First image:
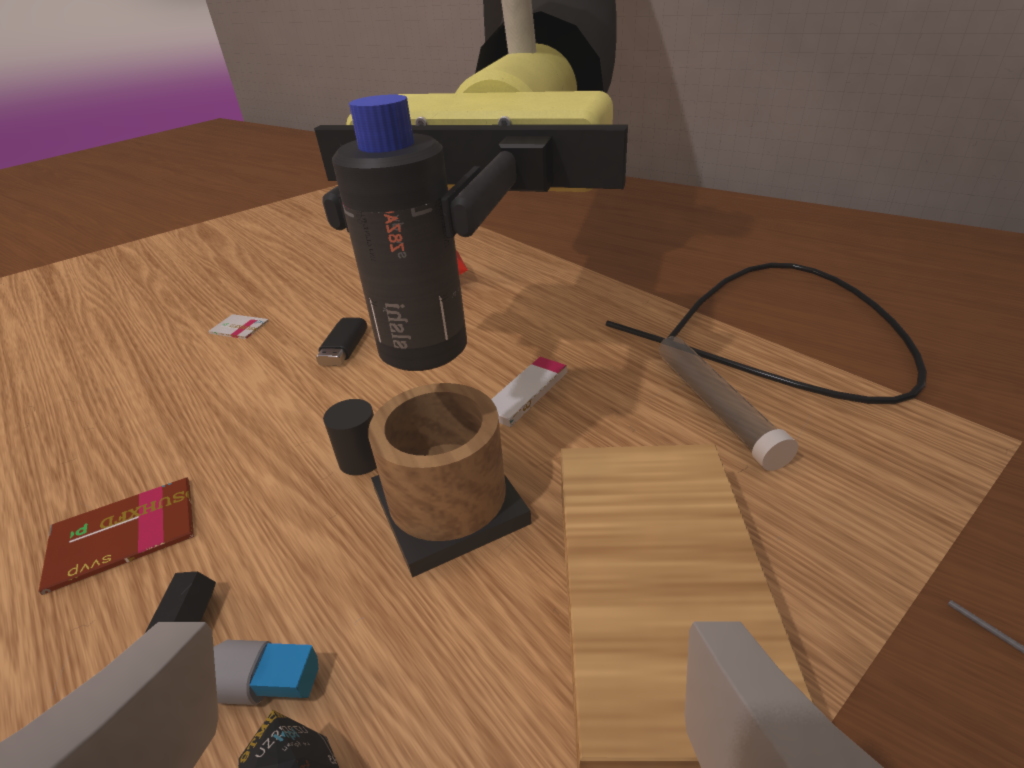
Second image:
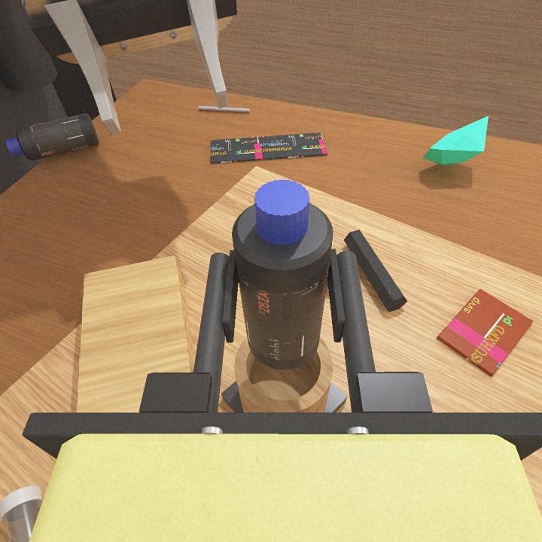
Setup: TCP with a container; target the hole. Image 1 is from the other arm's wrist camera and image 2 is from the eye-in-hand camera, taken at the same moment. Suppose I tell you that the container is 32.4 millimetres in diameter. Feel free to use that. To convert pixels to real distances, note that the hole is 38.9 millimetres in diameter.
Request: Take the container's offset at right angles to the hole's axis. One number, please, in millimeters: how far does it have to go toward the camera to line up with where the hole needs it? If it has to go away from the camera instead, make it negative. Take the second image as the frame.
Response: -3 mm
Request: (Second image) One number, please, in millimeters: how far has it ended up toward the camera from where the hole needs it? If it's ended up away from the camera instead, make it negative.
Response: +3 mm
